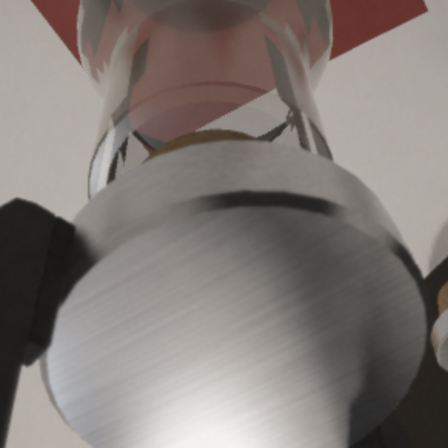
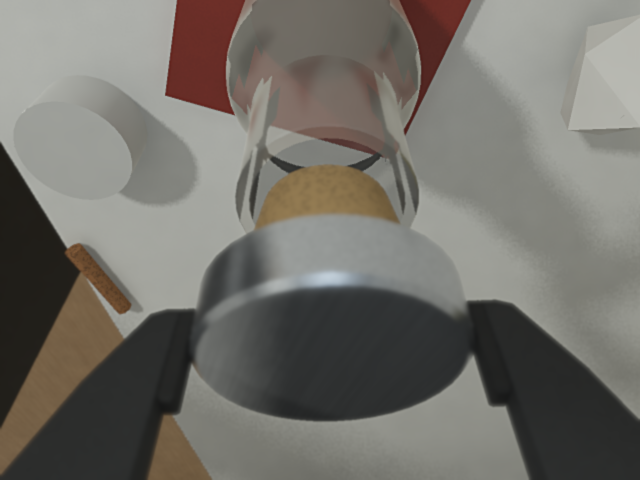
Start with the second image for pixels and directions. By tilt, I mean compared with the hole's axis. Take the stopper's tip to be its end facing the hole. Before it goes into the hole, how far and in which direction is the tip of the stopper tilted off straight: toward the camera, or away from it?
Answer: 7° toward the camera
